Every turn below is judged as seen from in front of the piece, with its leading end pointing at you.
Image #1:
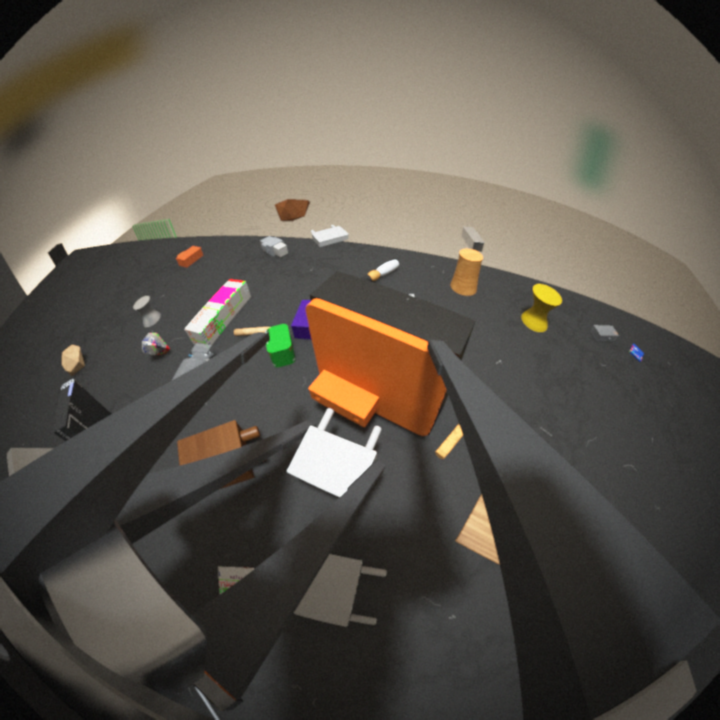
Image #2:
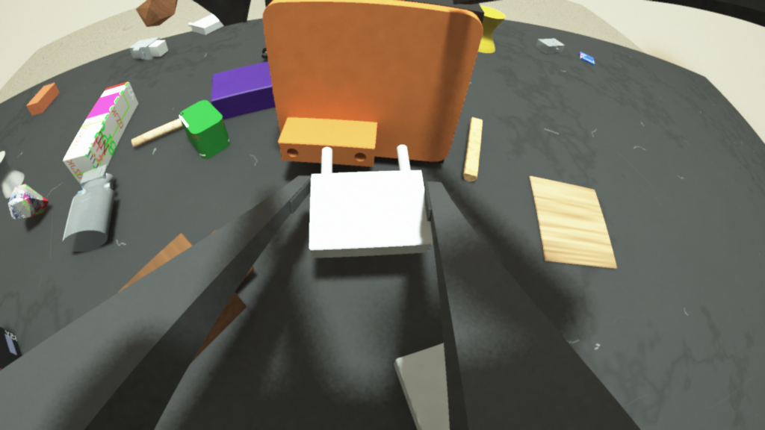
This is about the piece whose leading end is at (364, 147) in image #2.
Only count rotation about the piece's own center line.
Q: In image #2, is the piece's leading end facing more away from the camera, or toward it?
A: Away
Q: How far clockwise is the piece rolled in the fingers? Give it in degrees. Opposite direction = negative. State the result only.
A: -5
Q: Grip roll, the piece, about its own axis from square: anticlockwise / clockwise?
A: Anticlockwise
